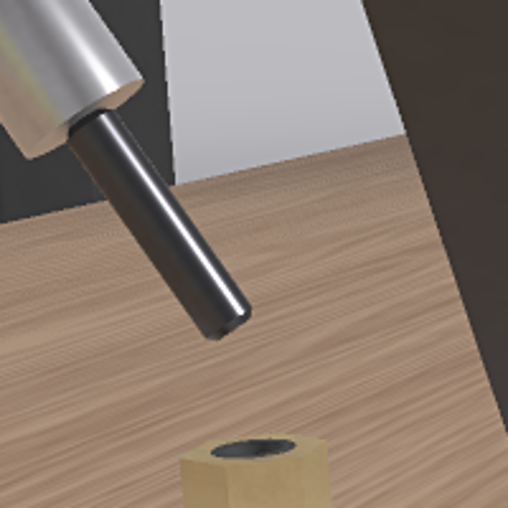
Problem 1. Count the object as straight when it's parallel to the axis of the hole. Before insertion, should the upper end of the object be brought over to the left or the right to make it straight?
right
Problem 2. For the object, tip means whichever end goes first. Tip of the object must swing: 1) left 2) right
1
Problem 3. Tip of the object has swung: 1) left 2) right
2
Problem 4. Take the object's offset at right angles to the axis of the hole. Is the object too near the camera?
No
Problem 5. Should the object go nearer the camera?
Yes
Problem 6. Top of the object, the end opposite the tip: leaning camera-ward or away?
Away
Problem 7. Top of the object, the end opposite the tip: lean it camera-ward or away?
Camera-ward
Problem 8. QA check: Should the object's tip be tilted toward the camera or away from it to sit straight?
The tip should be tilted 10° away from the camera.
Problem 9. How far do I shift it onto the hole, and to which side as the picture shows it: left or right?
0.7 mm to the right
